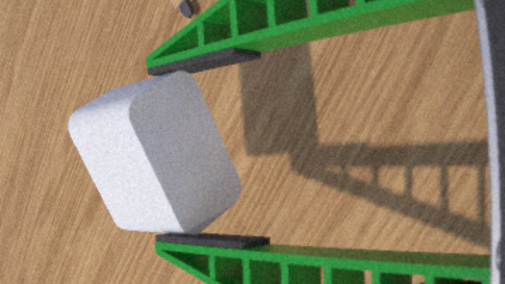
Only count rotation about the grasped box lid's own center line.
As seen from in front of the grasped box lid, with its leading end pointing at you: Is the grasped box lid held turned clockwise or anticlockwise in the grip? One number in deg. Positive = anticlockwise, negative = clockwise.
-27.5

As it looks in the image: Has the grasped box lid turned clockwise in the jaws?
No

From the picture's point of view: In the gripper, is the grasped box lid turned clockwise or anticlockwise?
Anticlockwise

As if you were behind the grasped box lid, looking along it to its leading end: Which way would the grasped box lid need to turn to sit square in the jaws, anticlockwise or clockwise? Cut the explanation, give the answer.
Clockwise
